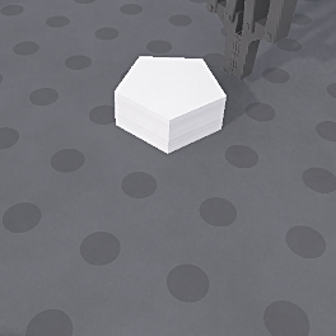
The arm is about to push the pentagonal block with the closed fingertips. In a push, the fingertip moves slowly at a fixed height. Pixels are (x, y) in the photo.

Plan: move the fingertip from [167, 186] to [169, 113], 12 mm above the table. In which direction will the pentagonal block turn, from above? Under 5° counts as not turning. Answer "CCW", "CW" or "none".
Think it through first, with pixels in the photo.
In the photo, it goes mostly up.
The center of mass is at [169, 99].
The push's line passes through the center of mass.
Pushing up, through the center of mass, slides it with almost no turn.
Answer: none
